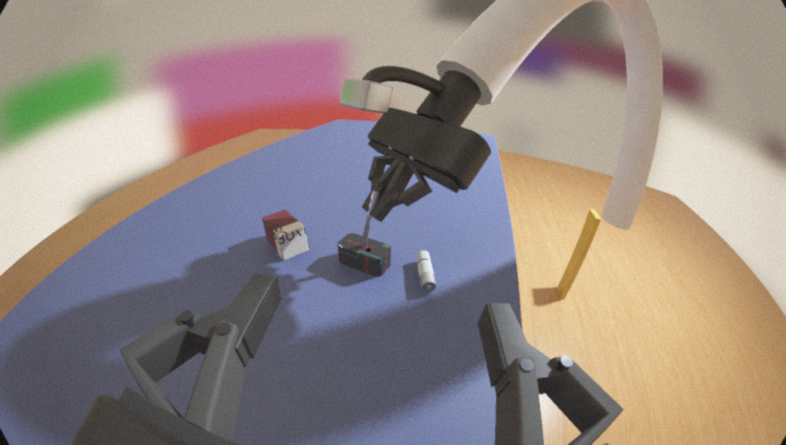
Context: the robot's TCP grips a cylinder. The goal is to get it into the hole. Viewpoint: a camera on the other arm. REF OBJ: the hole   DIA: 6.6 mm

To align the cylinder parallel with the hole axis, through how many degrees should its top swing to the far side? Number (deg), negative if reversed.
-5.2
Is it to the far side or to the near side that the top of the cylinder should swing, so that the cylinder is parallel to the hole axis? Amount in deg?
5.2 deg to the near side
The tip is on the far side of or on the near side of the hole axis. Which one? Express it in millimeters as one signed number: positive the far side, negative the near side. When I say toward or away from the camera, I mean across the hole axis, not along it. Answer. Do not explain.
+6.2
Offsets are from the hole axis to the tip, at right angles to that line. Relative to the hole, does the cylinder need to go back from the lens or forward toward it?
Forward toward the lens, 6.2 mm.
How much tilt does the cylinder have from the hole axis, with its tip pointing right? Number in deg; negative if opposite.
-12.5
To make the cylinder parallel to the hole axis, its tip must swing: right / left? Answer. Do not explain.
right
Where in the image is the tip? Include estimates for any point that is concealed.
[363, 244]
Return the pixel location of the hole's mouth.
[368, 249]
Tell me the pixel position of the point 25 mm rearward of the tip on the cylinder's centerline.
[368, 222]
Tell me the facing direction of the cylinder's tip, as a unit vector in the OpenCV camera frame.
[-0.24, 0.89, 0.39]
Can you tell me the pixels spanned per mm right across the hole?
1.0
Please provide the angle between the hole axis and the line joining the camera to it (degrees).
54.2
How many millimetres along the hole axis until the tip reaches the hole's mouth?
2.4 mm
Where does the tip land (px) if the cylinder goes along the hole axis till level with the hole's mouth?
[363, 246]
